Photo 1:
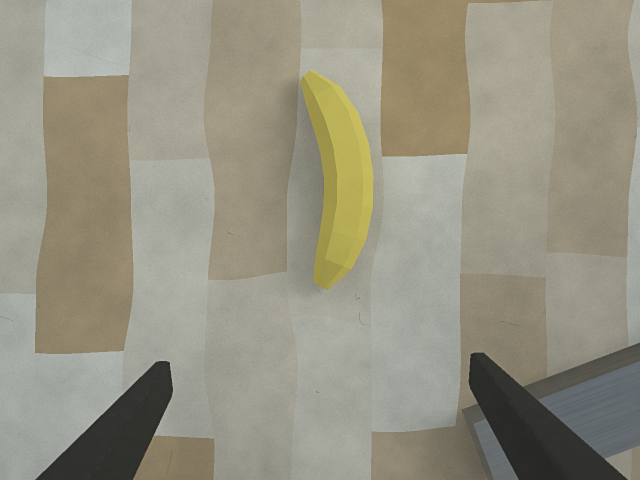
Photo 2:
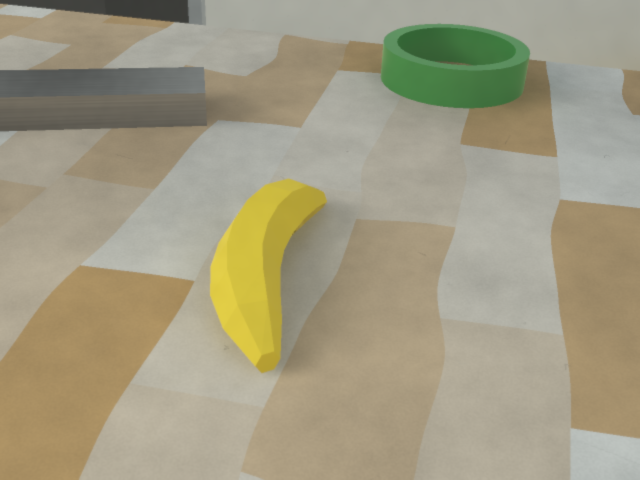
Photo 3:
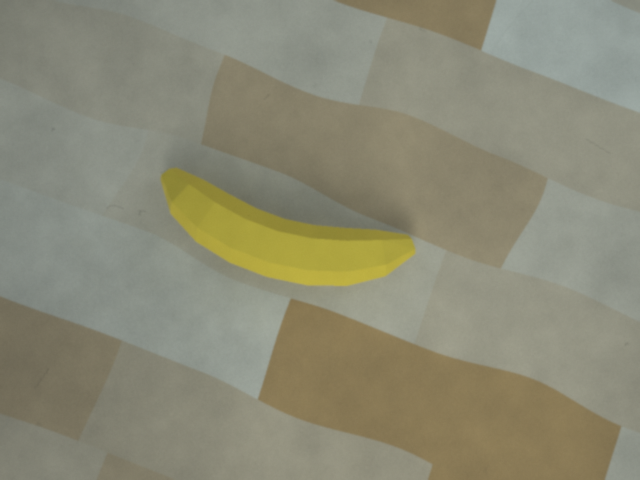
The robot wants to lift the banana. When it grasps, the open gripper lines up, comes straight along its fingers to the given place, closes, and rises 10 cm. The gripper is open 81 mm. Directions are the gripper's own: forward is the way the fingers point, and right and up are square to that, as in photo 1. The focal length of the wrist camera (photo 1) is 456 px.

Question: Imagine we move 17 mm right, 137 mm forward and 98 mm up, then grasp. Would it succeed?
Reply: No
